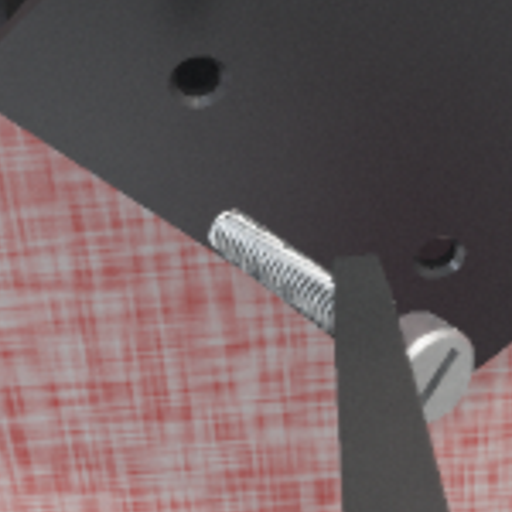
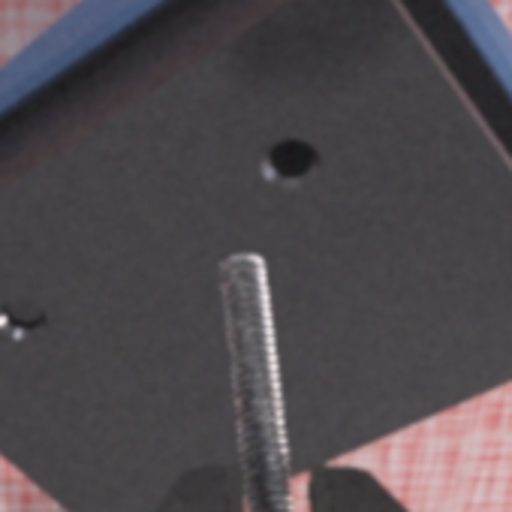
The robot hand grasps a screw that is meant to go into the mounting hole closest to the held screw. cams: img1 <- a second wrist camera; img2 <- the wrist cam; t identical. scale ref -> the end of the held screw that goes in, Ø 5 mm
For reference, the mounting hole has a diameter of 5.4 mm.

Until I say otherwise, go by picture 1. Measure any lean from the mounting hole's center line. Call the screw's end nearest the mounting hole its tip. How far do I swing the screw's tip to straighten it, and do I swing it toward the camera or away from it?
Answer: 8°, toward the camera
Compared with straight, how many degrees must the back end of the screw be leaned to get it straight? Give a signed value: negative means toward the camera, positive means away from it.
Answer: +8°
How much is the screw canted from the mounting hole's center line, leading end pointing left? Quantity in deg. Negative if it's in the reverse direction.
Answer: 24
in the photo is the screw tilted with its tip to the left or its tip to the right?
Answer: left
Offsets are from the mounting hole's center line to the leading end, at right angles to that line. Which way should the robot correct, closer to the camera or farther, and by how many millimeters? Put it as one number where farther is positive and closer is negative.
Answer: -4.9 mm
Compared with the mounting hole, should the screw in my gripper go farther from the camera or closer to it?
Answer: It should go closer to the camera.
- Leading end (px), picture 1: [228, 230]
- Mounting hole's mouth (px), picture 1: [199, 82]
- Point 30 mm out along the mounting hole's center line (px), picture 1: [243, 252]
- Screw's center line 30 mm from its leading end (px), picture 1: [401, 356]
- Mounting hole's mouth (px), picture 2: [291, 163]
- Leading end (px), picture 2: [241, 263]
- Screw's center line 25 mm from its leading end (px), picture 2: [267, 481]
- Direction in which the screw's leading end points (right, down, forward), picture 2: [-0.08, -0.91, 0.40]
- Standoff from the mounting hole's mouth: 20.6 mm
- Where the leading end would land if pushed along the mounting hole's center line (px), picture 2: [249, 157]
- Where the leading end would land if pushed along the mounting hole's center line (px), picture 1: [199, 117]
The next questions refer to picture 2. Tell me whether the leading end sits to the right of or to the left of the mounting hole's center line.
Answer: Left
